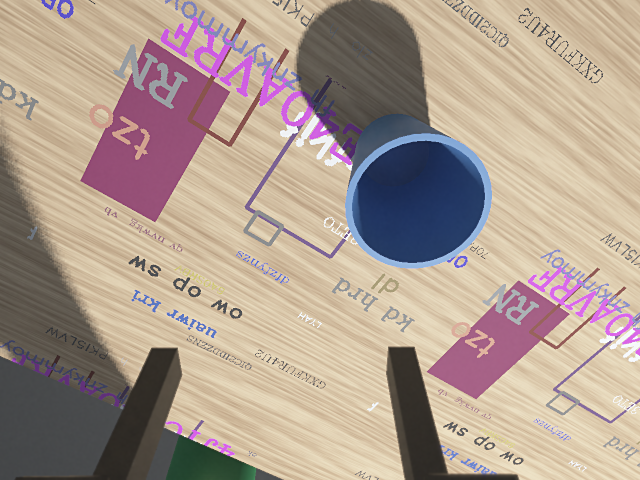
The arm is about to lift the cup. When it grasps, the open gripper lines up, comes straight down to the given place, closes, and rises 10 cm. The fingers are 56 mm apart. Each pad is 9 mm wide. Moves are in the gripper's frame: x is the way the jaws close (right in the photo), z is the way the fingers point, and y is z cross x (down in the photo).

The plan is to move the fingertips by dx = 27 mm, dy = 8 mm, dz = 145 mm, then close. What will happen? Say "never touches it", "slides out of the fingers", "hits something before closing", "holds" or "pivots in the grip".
holds

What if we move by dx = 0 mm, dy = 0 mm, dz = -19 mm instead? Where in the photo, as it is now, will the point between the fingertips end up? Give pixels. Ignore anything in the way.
(278, 414)
